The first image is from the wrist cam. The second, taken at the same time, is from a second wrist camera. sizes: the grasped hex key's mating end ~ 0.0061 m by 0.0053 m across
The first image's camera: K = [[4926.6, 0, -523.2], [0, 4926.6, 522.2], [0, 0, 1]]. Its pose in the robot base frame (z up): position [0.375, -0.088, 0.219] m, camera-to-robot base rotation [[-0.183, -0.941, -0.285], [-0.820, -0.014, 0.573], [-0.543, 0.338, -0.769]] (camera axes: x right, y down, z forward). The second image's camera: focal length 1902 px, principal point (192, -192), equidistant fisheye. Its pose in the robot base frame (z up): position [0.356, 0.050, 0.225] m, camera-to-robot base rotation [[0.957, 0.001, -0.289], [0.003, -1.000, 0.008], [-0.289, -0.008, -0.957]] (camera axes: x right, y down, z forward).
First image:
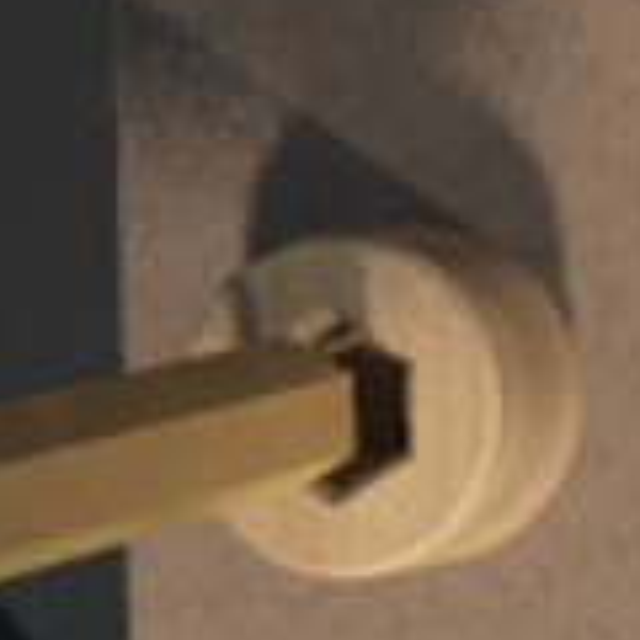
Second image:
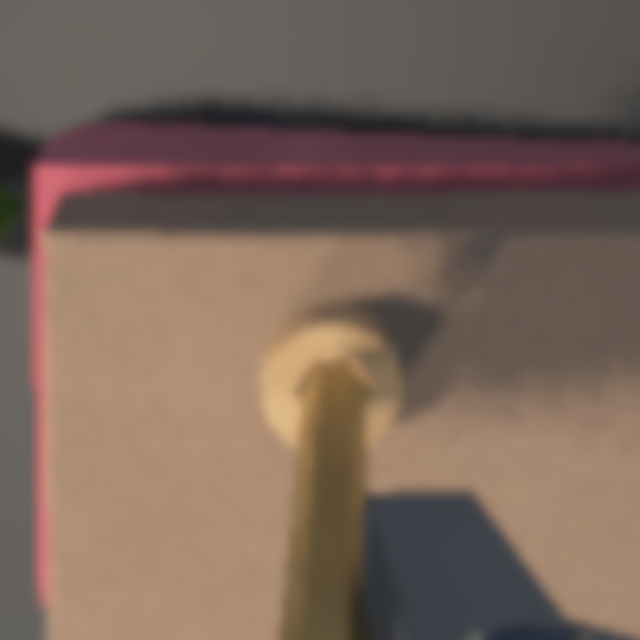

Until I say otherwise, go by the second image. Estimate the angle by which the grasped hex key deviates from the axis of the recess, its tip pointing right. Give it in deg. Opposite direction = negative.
3

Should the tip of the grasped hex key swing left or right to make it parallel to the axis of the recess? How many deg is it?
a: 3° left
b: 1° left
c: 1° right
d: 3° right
a

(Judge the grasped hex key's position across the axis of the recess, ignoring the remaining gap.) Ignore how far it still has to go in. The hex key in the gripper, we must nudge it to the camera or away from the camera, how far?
Away from the camera, 0.8 mm.

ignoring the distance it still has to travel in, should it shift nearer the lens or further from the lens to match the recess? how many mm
further from the lens, 0.8 mm
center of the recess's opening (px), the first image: (332, 405)
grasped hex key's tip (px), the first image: (294, 412)
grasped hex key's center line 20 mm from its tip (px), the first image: (50, 478)
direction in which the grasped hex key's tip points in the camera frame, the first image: [0.57, -0.13, 0.81]
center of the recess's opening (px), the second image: (335, 391)
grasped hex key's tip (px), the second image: (334, 390)
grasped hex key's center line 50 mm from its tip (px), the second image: (326, 596)
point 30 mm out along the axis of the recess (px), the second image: (354, 498)
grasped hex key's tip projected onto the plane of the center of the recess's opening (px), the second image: (333, 384)
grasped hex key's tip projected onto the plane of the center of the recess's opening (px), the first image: (315, 409)

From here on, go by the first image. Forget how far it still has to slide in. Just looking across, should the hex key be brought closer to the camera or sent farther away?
closer

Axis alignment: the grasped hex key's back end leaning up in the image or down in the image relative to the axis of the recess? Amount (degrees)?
down, 4°

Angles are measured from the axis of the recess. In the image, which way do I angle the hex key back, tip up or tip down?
Tip down
